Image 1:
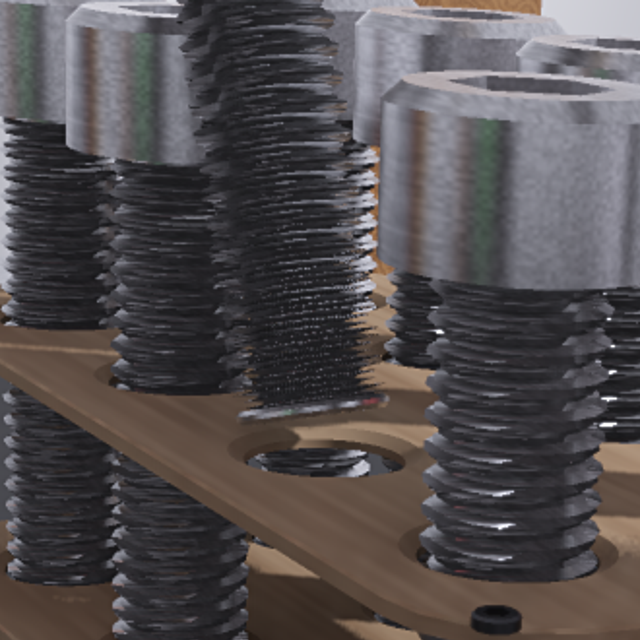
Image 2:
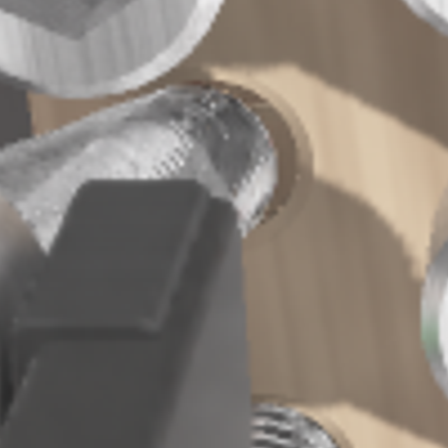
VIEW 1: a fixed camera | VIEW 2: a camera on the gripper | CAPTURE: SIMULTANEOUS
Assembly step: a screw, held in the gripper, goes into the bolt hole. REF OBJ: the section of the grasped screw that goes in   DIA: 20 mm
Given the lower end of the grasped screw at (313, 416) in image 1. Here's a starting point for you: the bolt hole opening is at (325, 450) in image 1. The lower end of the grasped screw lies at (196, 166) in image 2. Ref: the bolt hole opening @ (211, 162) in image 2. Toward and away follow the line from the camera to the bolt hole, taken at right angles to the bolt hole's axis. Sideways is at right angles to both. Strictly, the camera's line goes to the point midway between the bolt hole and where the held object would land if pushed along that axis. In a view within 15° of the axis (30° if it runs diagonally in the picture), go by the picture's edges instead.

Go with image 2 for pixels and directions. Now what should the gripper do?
Swing the screw's rear end 10° right and 14° away from the camera, pivoting on its tip. Move the screw 1.5 mm right and 0.8 mm away from the camera. Then slide it straight in.
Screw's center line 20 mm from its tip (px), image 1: (290, 257)
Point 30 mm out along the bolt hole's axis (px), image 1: (331, 212)
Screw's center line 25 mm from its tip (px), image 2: (142, 196)
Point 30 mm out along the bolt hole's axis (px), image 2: (170, 276)
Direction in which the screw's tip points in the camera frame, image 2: [0.06, -0.09, 0.99]
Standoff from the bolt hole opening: 4.2 mm
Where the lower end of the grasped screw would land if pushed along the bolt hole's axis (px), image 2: (201, 152)
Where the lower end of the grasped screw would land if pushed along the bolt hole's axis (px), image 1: (313, 448)
